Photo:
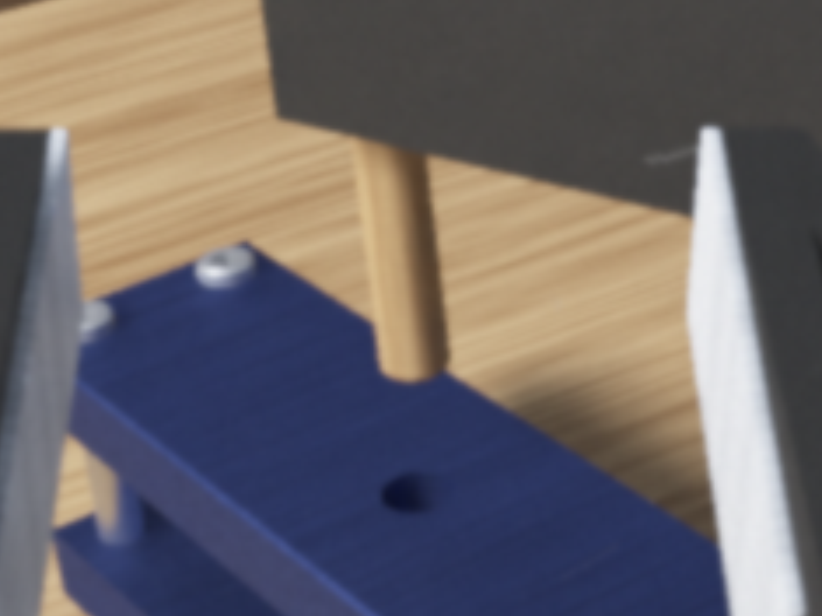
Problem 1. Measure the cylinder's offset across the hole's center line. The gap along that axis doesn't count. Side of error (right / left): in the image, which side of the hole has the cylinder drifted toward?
Right

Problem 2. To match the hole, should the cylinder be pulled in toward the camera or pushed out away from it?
Pulled in
